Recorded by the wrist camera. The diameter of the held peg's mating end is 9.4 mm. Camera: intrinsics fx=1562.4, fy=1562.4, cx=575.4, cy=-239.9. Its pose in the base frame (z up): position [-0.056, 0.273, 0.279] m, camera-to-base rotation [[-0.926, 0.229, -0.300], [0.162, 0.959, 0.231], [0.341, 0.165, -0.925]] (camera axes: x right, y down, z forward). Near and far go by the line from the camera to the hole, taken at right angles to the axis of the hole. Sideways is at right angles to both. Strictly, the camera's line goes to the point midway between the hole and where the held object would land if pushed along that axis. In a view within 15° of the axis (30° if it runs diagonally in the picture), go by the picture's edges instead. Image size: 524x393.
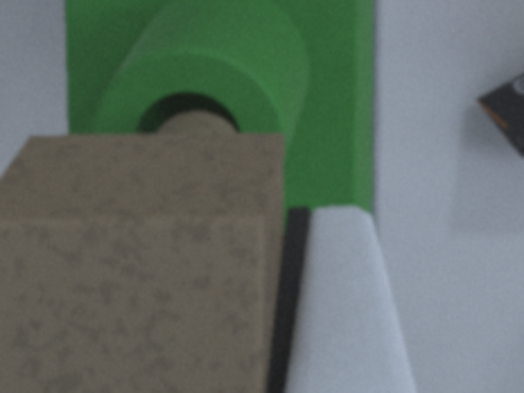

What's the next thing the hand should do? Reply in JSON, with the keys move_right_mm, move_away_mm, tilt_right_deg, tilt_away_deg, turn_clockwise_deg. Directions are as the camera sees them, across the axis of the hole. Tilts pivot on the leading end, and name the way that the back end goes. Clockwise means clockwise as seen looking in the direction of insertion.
{"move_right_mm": -1.4, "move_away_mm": -0.1, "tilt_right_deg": -1, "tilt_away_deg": 5, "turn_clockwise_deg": 0}
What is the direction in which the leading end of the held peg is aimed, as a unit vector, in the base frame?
[-0.22, 0.12, -0.97]
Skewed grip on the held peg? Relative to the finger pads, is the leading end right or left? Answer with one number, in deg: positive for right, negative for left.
-4
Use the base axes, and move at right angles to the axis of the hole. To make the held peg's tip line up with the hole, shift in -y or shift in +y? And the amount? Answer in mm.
-y, 0.9 mm
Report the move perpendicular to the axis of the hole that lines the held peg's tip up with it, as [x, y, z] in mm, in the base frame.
[1.0, -0.9, -0.4]
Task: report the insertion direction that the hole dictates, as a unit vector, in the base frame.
[-0.29, 0.06, -0.96]
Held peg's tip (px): (196,157)
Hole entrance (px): (188,142)
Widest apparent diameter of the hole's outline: 108 px
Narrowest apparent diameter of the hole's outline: 100 px
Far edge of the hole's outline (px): (166,187)
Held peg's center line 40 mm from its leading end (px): (124,340)
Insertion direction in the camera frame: [-0.05, -0.17, 0.98]
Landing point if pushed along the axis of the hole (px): (200,148)
